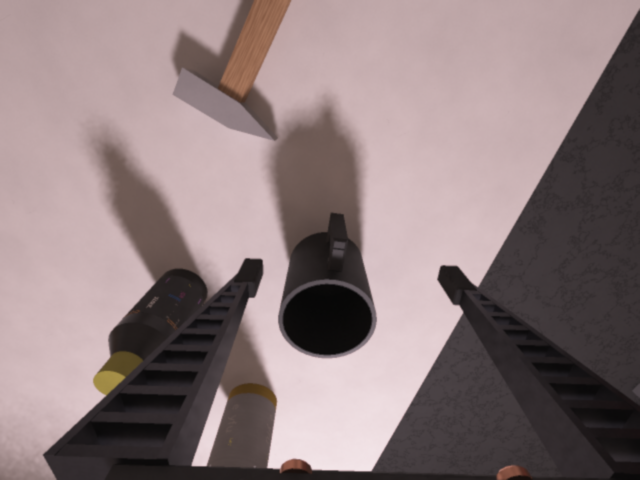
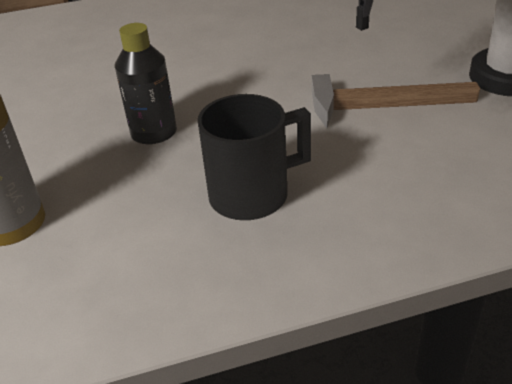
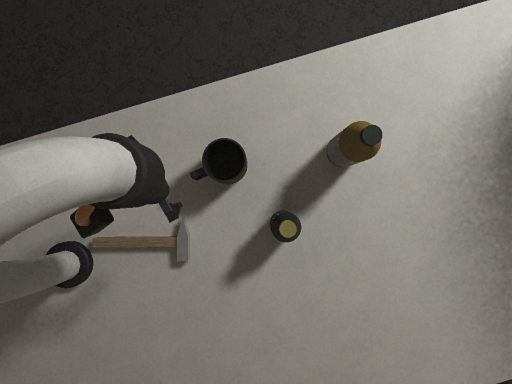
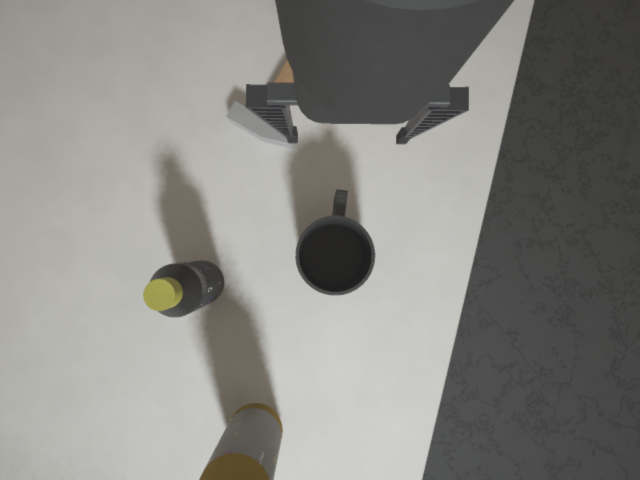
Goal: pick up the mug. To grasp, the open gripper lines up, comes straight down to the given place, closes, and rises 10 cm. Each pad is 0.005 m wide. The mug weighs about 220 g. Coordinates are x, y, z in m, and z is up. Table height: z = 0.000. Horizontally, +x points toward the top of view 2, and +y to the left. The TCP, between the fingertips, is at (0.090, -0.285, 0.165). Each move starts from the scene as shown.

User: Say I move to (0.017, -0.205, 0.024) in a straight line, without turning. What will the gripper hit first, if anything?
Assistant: The mug

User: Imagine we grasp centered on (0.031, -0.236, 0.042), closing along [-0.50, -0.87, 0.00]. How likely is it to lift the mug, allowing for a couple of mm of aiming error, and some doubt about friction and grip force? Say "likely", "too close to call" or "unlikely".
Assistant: likely

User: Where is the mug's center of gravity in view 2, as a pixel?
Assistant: (251, 160)

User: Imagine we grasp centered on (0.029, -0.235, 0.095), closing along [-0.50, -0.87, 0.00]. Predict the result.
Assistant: The fingers miss it, and close on air.

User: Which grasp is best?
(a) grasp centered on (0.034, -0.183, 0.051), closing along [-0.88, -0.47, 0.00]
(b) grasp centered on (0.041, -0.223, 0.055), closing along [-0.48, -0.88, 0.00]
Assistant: (b)

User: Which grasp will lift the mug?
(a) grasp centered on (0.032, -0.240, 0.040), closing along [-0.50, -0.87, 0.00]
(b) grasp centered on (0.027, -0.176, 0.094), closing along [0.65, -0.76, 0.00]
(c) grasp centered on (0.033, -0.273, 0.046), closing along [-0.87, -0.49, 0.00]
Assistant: (a)

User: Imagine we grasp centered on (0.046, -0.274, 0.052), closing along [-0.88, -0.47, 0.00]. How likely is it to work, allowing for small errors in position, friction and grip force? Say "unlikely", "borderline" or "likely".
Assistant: borderline

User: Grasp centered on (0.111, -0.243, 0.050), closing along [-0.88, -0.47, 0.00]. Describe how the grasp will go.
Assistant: A finger hits the mug on the way in.
